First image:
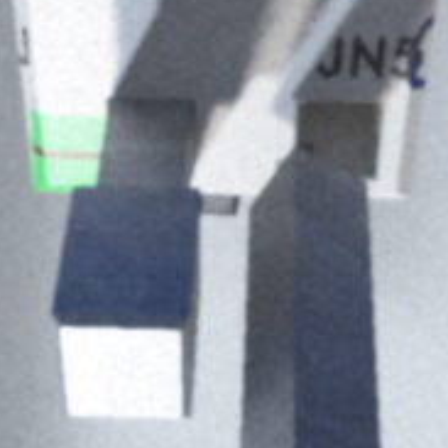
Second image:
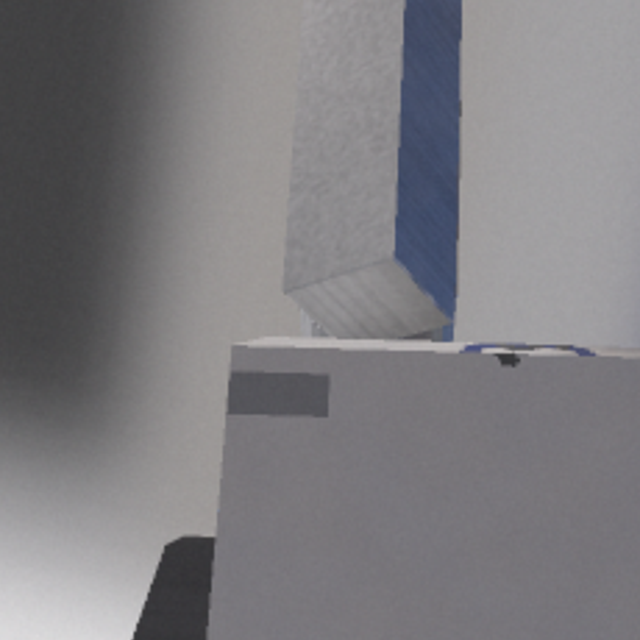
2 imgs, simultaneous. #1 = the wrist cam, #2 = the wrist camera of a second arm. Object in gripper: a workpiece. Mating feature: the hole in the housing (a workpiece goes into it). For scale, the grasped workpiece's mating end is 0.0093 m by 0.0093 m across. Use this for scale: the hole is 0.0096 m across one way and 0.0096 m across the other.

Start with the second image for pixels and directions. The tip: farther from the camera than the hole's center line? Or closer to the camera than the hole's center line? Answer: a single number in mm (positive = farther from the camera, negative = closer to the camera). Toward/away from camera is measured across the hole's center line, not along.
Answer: +3.5
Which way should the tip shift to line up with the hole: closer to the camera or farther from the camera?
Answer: Closer
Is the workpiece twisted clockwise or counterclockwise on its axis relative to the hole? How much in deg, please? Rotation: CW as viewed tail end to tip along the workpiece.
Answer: 30 degrees clockwise
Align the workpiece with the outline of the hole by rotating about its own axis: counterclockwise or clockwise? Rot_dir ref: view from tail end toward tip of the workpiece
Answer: Counterclockwise
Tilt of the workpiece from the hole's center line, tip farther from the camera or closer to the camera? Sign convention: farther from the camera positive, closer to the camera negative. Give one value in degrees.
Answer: 0
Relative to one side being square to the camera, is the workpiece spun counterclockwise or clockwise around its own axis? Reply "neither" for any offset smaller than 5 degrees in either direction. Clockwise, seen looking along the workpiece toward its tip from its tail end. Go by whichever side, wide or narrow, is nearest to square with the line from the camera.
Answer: Clockwise
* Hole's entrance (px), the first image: (338, 141)
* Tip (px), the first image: (307, 194)
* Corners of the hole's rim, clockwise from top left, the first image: (298, 102), (385, 104), (377, 178), (293, 177)
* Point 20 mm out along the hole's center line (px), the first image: (341, 252)
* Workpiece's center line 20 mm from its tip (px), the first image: (308, 313)
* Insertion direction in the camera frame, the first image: [0.06, -0.77, 0.64]
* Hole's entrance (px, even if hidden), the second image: (369, 396)
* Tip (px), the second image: (369, 308)
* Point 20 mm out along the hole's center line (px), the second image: (380, 161)
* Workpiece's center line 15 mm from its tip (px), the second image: (377, 143)
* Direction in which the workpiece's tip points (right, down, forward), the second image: [-0.05, 0.93, -0.38]
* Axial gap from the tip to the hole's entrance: 9.5 mm
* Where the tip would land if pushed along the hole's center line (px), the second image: (363, 421)
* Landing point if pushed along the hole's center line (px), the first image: (307, 144)
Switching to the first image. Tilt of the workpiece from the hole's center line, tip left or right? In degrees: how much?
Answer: 0 degrees
